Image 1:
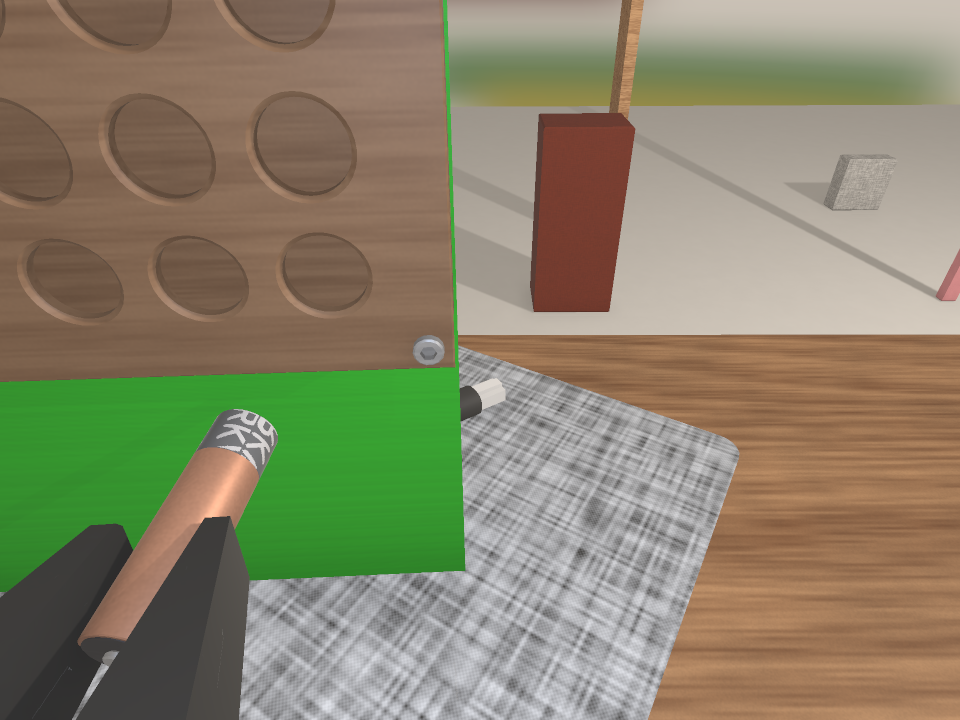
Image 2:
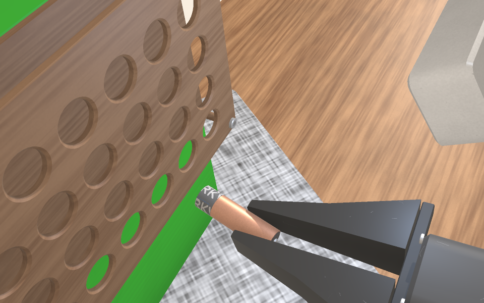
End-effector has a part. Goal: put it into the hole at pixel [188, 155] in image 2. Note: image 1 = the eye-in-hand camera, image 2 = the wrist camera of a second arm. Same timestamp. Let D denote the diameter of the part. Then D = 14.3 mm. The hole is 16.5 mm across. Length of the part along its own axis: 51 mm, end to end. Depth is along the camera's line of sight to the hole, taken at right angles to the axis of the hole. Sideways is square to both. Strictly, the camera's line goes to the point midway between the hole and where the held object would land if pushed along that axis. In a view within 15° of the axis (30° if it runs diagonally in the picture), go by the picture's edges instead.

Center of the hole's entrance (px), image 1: (199, 280)
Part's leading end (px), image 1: (247, 430)
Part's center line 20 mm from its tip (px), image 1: (207, 502)
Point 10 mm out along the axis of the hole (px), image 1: (179, 306)
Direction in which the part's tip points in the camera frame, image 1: [0.10, -0.64, 0.76]
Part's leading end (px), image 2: (202, 195)
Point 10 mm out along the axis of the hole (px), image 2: (205, 162)
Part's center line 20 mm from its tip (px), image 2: (229, 213)
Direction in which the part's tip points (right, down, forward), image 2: [-0.81, -0.47, 0.35]
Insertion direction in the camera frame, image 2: [-0.88, -0.31, 0.35]
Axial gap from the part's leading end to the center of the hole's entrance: 1.3 mm
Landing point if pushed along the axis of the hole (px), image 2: (200, 195)
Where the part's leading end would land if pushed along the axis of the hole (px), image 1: (249, 426)
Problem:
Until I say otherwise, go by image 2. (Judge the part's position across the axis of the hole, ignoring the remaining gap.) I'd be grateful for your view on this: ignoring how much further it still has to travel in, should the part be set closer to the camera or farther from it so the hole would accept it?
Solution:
closer
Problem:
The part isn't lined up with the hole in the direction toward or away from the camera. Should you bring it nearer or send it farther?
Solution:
Nearer
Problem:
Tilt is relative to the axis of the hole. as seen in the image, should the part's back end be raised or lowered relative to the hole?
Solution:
it should be raised.
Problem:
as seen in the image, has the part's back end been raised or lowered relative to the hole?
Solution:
it's been lowered.
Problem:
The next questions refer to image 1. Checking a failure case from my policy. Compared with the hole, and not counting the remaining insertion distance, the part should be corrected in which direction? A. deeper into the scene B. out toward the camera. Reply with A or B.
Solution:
B
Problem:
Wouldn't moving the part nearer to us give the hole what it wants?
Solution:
Yes
